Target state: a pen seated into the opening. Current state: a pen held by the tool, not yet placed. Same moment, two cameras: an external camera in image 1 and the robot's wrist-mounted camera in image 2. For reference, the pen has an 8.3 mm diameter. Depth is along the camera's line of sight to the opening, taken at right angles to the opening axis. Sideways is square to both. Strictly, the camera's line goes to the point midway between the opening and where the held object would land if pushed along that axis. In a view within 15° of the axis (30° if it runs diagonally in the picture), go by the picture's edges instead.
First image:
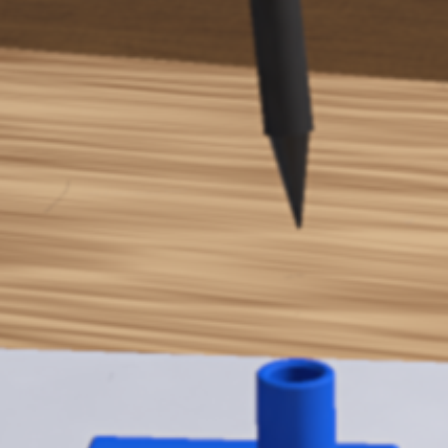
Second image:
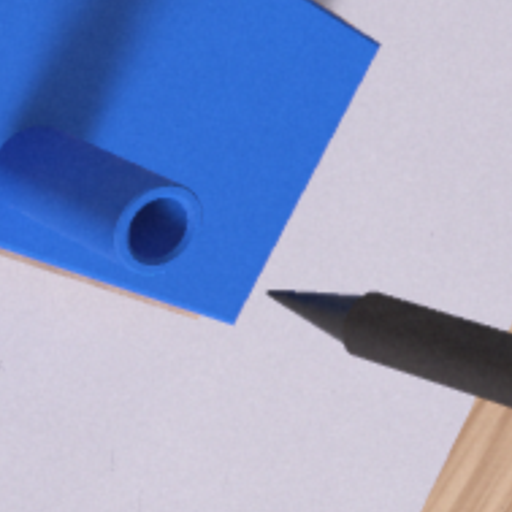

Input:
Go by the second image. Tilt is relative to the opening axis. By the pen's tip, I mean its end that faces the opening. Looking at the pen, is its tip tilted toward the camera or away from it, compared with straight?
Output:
toward
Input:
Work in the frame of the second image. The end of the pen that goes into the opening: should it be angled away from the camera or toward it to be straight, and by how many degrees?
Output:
Away from the camera, 7°
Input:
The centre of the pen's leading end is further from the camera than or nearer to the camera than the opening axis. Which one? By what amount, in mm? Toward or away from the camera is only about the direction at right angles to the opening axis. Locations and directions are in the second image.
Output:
nearer, 0.4 mm
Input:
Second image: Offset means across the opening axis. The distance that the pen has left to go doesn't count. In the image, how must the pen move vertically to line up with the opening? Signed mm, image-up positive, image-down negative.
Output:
+1.2 mm
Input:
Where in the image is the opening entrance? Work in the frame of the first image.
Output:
(295, 371)
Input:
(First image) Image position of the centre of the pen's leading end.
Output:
(299, 228)
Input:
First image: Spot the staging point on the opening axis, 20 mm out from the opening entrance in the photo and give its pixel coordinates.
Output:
(293, 257)
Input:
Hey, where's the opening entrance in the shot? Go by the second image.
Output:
(161, 229)
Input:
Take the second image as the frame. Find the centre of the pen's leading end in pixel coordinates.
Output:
(268, 292)
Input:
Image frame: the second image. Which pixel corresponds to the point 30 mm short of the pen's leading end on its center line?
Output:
(457, 352)
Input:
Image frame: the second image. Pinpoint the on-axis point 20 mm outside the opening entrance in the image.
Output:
(250, 273)
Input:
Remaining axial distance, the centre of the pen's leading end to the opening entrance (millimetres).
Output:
25.2 mm
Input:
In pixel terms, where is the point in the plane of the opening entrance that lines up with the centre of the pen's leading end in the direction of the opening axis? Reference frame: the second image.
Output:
(154, 236)
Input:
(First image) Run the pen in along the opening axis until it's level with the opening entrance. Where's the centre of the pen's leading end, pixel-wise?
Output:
(301, 372)
